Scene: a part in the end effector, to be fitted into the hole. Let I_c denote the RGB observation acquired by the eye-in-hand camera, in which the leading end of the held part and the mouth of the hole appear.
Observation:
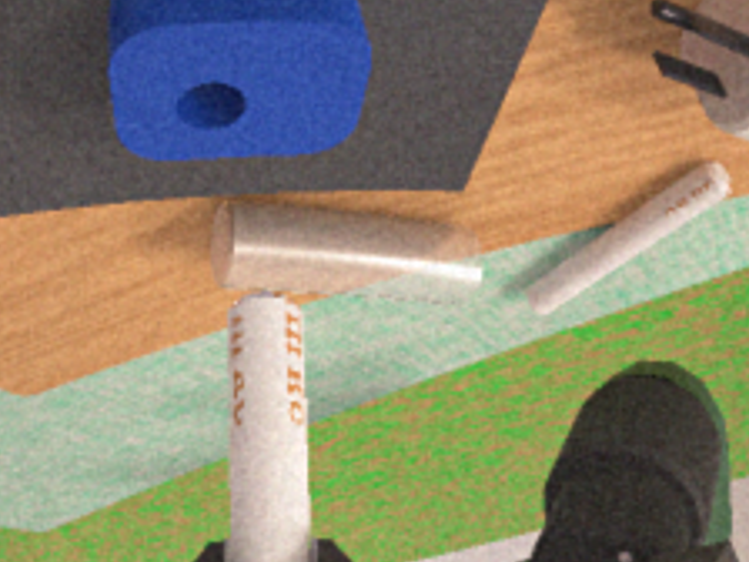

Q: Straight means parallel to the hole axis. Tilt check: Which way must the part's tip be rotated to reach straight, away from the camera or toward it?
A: The tip must be rotated 6.0° away from the camera.
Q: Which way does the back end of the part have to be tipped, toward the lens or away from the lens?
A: Toward the lens
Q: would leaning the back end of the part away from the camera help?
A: no
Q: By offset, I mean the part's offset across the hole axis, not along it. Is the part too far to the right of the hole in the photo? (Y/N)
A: Y
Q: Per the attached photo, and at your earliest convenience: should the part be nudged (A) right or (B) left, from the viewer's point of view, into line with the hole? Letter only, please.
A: B
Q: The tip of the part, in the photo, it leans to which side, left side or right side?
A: right
